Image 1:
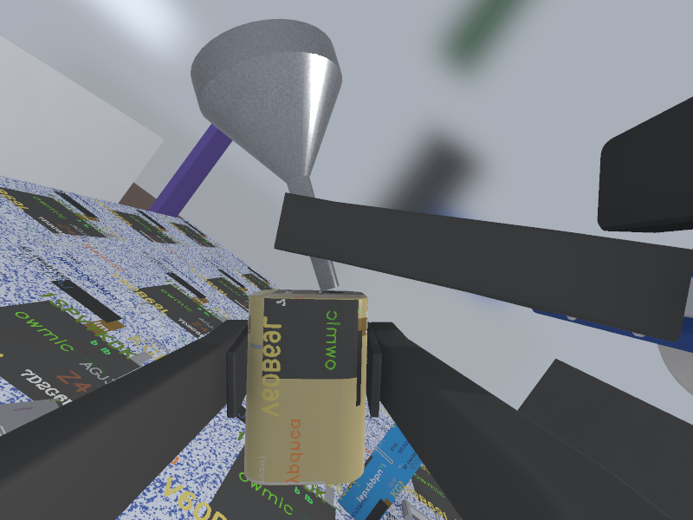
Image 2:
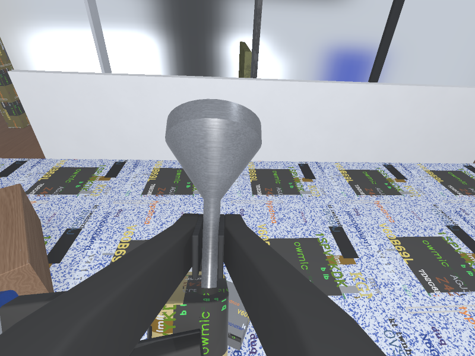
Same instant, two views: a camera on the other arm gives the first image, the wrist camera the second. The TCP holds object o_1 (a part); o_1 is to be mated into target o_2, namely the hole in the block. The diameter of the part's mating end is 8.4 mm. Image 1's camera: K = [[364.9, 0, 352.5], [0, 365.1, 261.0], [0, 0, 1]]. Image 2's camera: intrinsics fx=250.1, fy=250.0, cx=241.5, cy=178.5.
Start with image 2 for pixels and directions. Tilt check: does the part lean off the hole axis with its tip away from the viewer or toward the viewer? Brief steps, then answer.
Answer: If it were straight, the part would be seen about 68° from end-on
It's seen about 86° from end-on
Its back end leans 86 - 68 = 18° away from the viewer, so its tip points toward the viewer
=> toward

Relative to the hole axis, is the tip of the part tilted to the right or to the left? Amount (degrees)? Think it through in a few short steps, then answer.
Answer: Tip at (208, 287)
50 mm back along its center line: (213, 179)
If it were straight, that would be at (211, 173)
The difference has a component of 1.6 px to the right
At about 2.12 px/mm, that's 1.6 / 2.12 = 0.8 mm
Its back end leans asin(0.8 / 50) = 1° that way, so its tip points to the left
=> left, 1°

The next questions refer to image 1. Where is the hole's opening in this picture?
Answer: (330, 292)

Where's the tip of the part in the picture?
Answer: (330, 288)

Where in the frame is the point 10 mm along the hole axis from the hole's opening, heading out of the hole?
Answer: (330, 263)

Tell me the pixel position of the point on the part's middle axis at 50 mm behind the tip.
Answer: (289, 152)

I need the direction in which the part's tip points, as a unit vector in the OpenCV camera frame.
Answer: [0.28, 0.96, -0.01]

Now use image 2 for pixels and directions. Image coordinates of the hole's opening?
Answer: (207, 290)

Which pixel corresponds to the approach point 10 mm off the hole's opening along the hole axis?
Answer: (208, 267)

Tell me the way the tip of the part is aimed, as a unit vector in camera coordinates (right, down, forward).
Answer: [0.00, 0.95, -0.33]

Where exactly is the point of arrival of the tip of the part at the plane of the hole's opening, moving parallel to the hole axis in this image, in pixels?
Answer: (208, 290)

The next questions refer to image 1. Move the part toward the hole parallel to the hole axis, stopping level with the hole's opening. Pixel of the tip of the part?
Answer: (330, 292)
